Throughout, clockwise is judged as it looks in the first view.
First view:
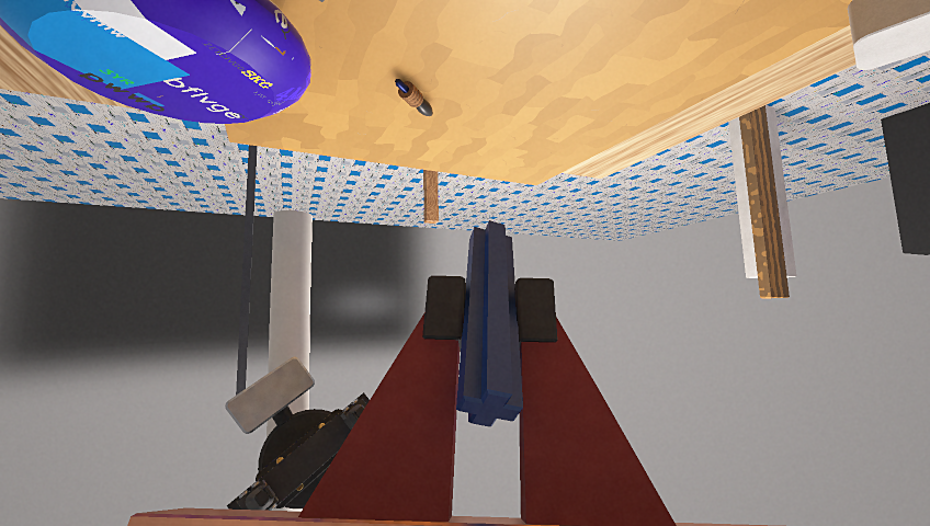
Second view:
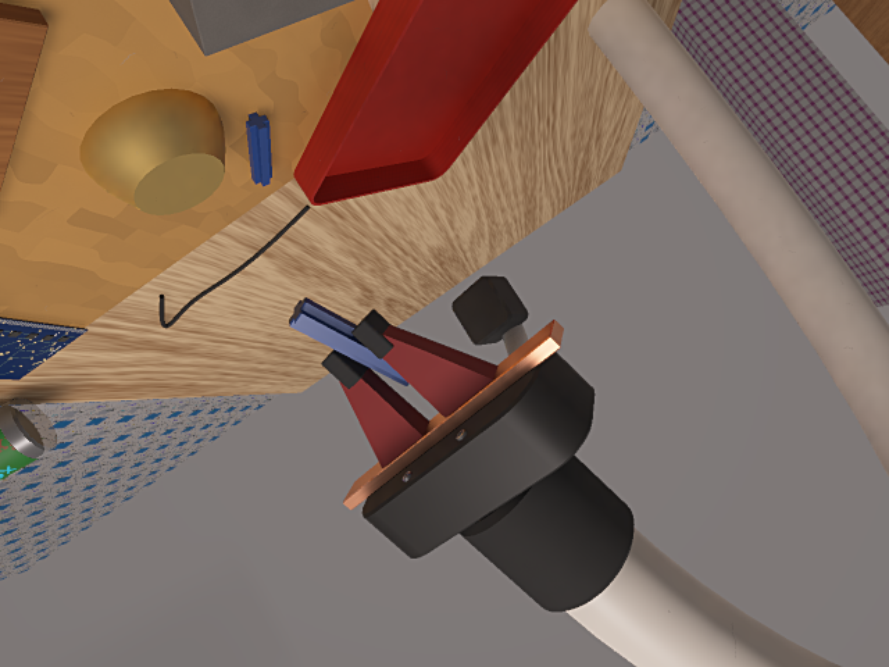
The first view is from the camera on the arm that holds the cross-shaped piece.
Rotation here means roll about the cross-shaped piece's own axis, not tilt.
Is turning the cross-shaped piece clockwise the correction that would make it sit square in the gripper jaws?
no
